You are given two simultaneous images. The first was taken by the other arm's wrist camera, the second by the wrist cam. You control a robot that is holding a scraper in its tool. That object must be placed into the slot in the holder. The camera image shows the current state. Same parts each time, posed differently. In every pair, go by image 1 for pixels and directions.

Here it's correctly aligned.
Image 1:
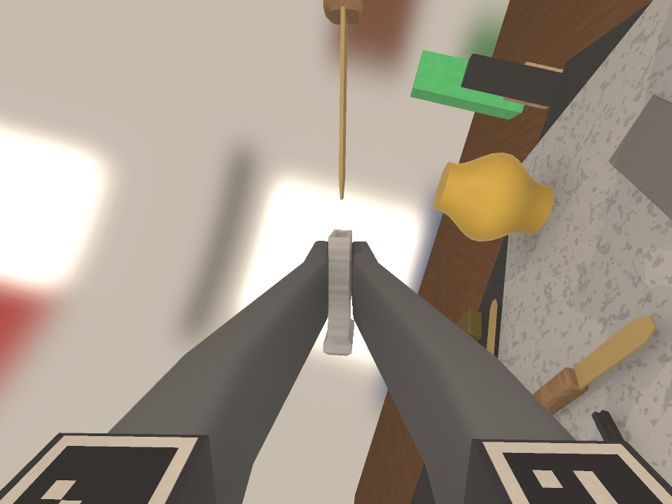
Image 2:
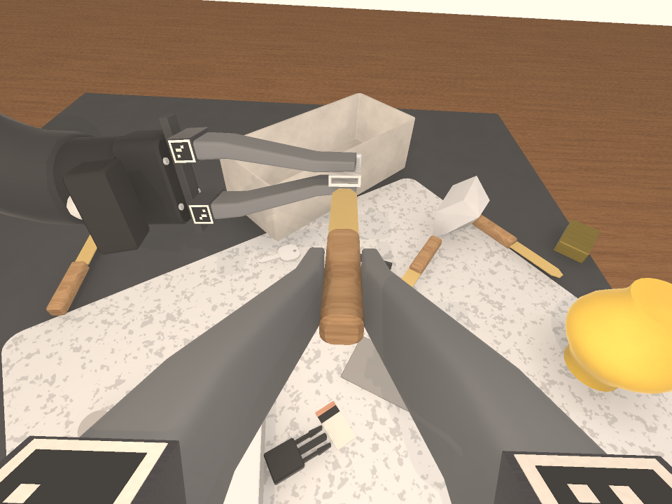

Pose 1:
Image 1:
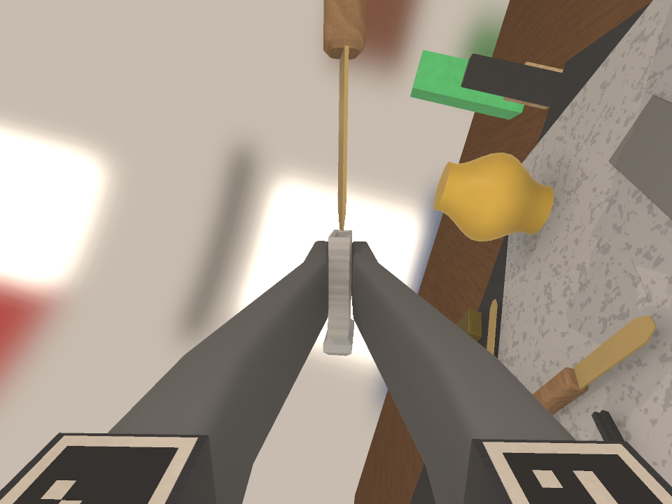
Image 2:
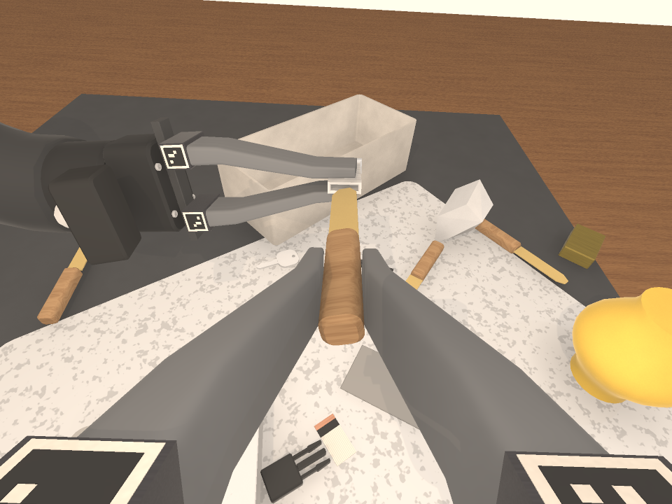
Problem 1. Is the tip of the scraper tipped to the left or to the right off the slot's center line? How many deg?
0.0°
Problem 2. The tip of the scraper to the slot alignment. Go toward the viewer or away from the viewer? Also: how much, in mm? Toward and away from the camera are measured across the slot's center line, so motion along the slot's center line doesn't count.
0 mm
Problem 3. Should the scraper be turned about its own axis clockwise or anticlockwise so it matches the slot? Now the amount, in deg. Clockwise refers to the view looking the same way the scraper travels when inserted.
11.5° clockwise
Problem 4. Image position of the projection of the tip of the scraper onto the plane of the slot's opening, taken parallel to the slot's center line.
[341, 233]

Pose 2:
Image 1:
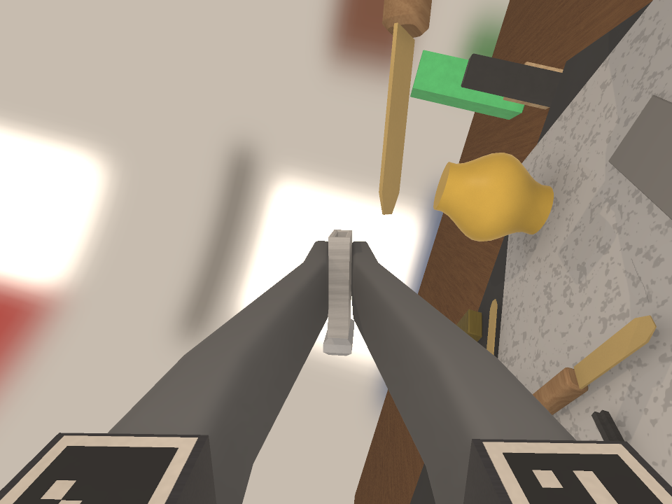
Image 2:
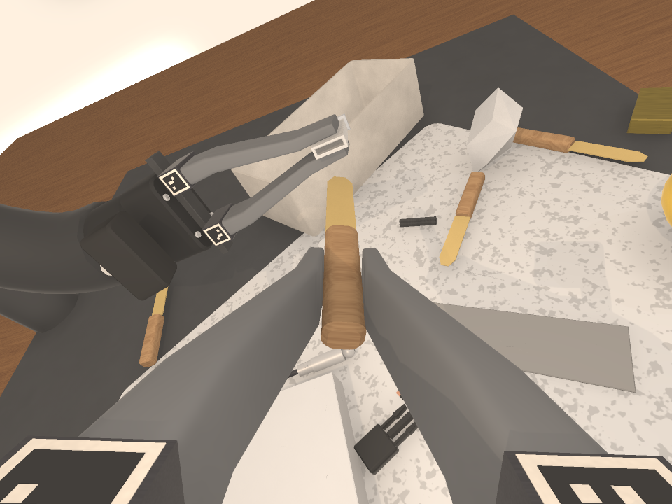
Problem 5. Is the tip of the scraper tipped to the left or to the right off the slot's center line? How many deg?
3.3° left
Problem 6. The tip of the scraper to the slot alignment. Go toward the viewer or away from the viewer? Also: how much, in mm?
1 mm away
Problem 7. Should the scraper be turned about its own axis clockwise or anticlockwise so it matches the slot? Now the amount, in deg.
28.2° anticlockwise
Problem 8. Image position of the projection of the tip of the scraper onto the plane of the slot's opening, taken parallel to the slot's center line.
[386, 234]
